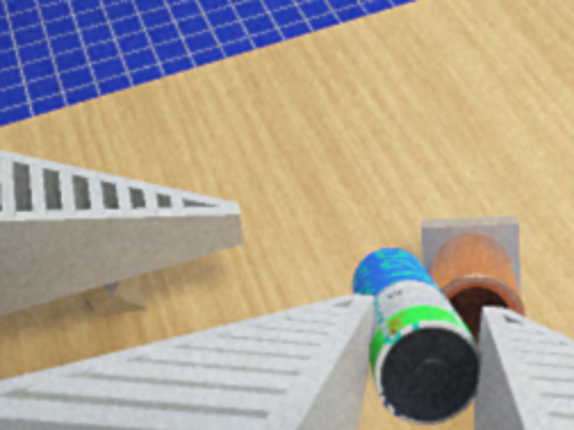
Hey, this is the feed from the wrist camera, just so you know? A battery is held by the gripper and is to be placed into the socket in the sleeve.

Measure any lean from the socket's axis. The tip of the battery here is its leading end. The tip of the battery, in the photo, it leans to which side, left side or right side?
left
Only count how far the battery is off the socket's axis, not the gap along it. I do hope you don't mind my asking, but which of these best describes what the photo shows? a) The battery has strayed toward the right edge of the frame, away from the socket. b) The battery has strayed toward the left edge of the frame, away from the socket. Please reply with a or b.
b
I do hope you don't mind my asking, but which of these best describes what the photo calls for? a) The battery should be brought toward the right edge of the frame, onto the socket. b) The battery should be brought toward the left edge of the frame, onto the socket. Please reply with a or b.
a
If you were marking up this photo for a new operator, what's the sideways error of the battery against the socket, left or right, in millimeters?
Left, 18 mm
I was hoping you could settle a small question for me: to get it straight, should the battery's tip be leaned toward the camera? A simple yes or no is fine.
Yes
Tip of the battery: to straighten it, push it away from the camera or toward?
Toward
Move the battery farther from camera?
Yes
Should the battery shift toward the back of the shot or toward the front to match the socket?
Toward the back
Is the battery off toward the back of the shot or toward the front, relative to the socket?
Toward the front
